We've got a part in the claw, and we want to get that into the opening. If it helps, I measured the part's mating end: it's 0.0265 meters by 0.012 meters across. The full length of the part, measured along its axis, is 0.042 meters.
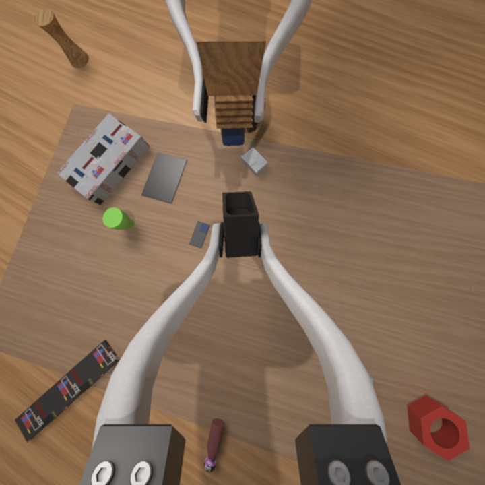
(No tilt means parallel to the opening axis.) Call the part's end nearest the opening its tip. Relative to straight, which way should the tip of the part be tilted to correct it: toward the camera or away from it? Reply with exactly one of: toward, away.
toward
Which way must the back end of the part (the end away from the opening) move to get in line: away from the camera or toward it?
Away from the camera
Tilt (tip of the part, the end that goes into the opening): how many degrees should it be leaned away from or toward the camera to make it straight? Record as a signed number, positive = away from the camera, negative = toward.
-4°
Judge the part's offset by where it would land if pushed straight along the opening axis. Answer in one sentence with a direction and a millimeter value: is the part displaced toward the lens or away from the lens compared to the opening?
It is displaced 30.8 mm away from the lens.
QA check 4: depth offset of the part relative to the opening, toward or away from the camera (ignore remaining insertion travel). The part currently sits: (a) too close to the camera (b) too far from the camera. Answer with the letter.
b
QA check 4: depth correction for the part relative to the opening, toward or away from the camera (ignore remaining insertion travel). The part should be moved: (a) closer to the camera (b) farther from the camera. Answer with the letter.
a
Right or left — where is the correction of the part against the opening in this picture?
Right
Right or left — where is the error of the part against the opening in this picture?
Left
